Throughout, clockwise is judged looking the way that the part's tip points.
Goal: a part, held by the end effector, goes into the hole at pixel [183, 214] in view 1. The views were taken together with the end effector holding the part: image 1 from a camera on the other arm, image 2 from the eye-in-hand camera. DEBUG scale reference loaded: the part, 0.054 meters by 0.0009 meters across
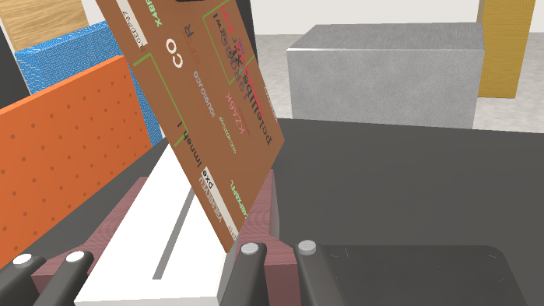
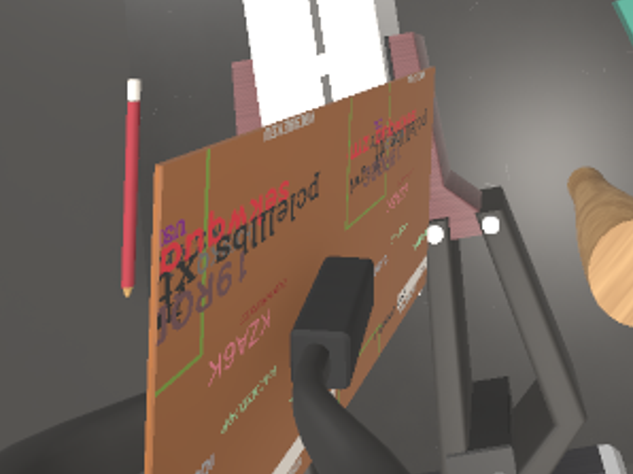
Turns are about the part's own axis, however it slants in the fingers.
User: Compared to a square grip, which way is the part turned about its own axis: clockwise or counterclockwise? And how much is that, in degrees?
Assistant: 0°
